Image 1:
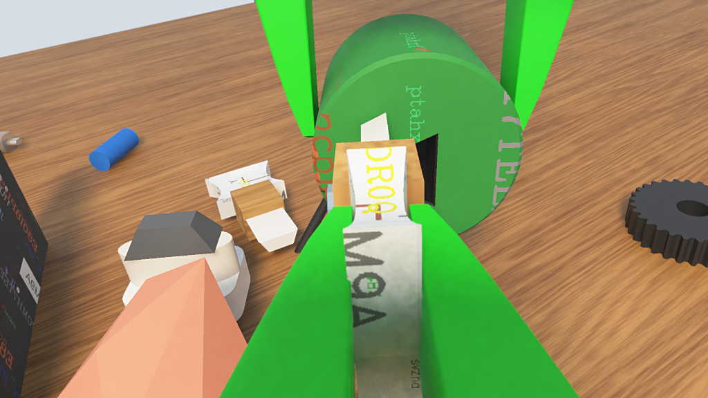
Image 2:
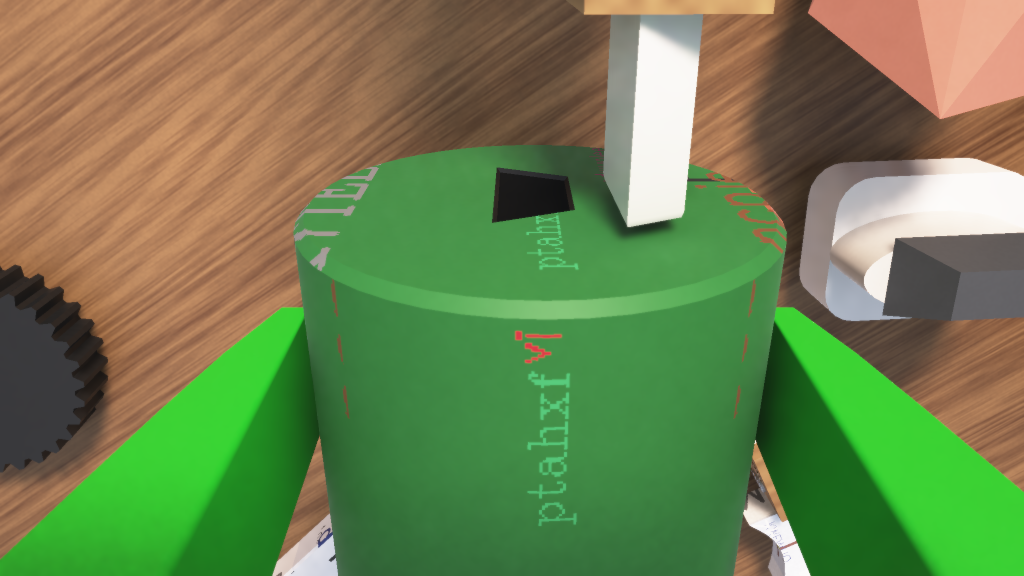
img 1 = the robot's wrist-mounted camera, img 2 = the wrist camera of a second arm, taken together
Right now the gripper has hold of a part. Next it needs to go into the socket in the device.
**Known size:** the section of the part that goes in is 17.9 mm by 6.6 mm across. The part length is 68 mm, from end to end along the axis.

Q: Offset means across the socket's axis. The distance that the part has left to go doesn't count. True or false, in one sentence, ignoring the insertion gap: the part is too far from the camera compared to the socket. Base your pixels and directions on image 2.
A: False, it is not too far from the camera.
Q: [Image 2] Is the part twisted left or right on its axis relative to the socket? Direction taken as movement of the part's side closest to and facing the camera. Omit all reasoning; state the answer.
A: right
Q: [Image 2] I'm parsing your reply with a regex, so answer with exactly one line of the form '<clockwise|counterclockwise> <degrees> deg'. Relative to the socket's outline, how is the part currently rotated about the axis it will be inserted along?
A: counterclockwise 2 deg
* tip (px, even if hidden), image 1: (374, 144)
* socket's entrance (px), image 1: (419, 171)
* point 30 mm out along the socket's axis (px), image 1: (432, 230)
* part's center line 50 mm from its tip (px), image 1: (382, 254)
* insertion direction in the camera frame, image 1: [0.00, -0.48, 0.88]
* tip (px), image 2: (642, 200)
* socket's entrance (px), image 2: (532, 192)
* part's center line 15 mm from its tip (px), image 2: (652, 65)
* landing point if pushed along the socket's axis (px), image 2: (641, 217)
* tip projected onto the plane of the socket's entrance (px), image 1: (374, 141)
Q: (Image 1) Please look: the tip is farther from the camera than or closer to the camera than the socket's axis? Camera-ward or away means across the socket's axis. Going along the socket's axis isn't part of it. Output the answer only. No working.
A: closer
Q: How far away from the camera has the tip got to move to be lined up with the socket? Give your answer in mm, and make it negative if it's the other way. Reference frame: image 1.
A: 11.1
